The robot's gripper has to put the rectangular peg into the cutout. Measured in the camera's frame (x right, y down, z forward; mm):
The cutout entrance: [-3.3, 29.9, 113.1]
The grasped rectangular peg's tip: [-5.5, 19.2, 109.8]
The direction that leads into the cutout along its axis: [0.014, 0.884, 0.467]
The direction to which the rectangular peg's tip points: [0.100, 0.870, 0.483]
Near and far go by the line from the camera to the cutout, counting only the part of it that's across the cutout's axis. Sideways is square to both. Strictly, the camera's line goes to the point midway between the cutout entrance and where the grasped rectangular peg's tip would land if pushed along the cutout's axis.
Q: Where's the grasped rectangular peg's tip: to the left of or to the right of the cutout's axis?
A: Left

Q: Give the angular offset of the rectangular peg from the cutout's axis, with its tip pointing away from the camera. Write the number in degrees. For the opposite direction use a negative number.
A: 1

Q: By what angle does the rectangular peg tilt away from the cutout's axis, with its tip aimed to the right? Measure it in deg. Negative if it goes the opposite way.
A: 5

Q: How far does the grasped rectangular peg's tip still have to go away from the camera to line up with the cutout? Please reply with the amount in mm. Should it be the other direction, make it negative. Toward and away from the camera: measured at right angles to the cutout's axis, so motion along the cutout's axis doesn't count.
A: -2.1
